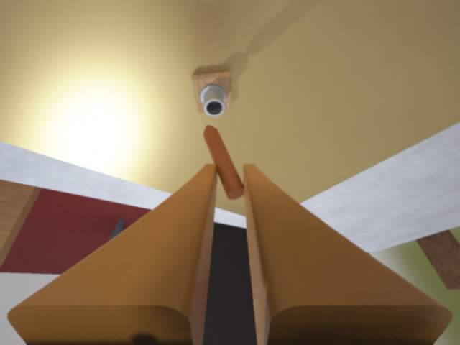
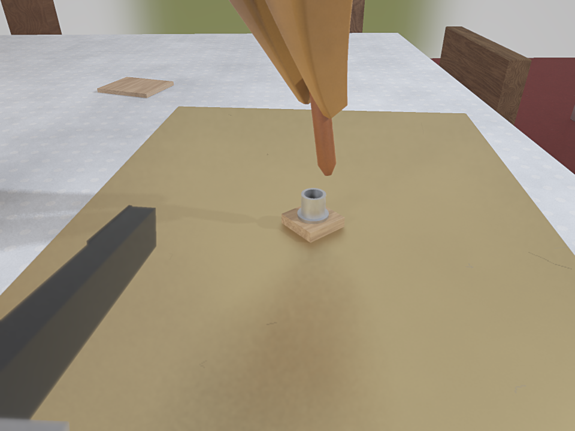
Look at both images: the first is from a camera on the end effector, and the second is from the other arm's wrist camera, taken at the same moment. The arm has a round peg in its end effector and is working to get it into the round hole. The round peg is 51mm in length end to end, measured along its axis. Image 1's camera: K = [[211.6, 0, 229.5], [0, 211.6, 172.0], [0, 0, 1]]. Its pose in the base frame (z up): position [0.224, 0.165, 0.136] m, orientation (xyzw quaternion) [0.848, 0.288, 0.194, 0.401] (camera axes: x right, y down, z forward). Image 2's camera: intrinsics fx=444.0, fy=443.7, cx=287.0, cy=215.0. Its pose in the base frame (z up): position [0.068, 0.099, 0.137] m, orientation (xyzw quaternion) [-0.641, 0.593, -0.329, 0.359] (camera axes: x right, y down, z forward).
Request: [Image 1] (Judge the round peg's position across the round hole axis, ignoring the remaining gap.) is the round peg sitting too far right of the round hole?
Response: no
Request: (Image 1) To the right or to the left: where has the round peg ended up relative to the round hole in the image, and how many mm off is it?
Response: To the left, 4.8 mm
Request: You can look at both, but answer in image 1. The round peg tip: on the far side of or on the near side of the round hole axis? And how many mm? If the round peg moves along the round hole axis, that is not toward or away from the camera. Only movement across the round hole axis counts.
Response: 5.6 mm to the far side
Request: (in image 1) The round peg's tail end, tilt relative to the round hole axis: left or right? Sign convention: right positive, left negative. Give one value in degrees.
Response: 14
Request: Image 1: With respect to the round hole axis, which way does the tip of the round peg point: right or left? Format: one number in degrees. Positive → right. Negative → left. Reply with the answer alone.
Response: -14
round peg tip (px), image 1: x=208, y=127
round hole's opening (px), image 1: x=214, y=108
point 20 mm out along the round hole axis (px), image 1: x=216, y=129
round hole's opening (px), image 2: x=313, y=193
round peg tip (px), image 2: x=328, y=174
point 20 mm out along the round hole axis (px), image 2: x=314, y=160
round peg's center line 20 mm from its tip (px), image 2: x=324, y=137
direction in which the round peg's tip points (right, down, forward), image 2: [0.14, 0.93, 0.35]
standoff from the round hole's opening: 11.8 mm
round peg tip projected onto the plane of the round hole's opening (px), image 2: x=327, y=194
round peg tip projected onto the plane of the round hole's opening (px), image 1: x=207, y=115
